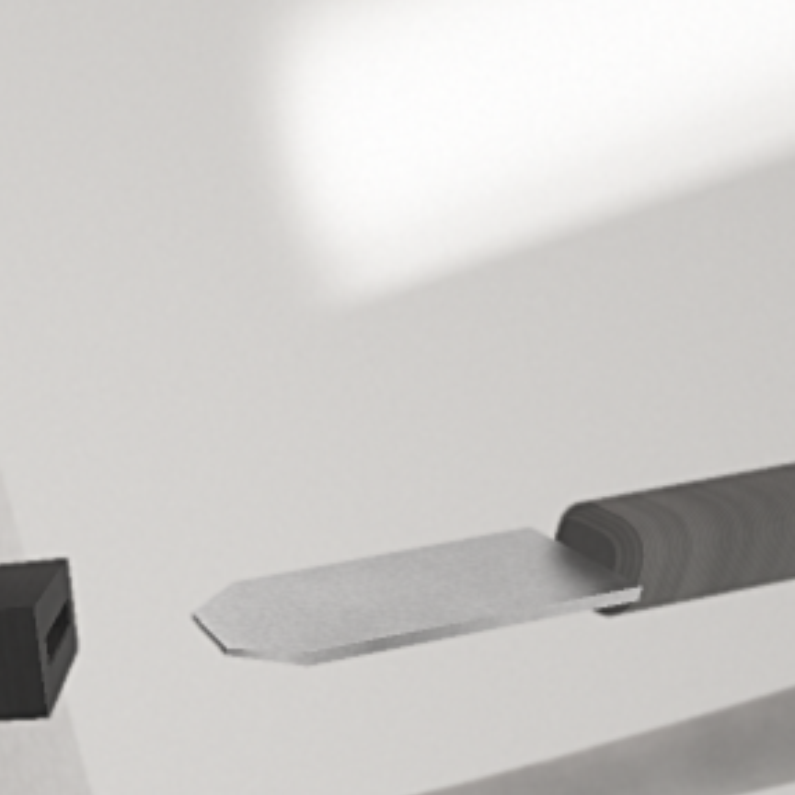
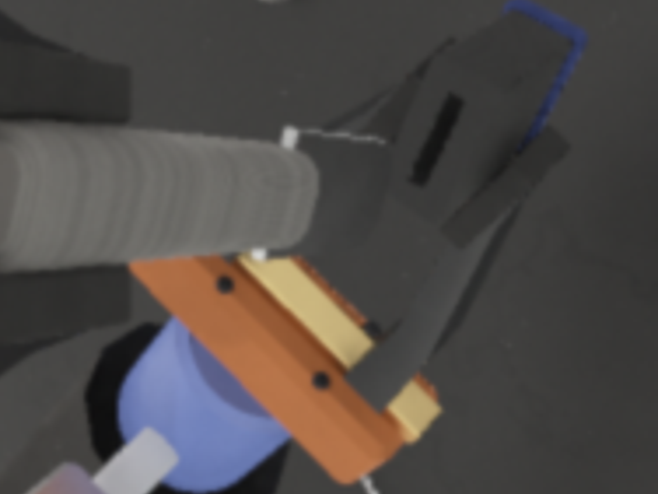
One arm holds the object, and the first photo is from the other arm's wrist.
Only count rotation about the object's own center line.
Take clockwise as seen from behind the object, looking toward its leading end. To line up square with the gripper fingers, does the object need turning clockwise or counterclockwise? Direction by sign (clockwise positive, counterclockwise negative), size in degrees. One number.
-16
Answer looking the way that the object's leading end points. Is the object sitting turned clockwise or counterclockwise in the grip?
Clockwise
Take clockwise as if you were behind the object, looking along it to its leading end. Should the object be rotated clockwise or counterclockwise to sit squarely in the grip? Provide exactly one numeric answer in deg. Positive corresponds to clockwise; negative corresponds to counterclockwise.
-16
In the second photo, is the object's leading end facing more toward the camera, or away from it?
Away
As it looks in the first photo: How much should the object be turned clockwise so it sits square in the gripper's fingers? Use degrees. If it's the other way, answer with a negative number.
16
